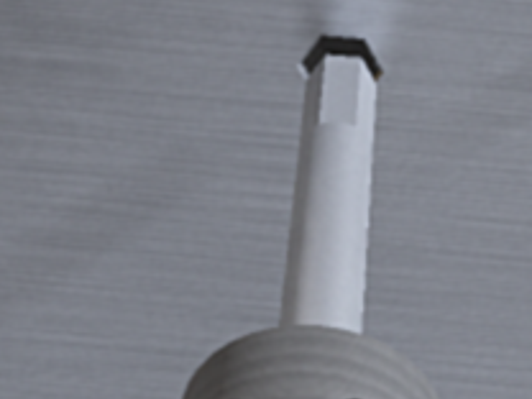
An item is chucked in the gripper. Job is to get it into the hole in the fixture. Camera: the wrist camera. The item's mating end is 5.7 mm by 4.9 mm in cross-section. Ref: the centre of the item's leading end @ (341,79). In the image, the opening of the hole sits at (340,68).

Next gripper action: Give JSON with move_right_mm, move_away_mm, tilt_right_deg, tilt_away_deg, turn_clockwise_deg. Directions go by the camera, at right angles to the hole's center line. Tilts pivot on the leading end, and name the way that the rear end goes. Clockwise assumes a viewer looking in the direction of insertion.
{"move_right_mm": -0.2, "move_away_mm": 0.0, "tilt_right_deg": 0, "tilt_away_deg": 0, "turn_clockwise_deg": 0}
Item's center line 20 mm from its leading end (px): (328,232)
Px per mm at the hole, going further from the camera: 10.2
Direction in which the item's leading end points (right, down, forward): [0.07, -0.59, 0.81]
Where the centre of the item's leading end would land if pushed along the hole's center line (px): (342,68)
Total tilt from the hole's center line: 0 deg
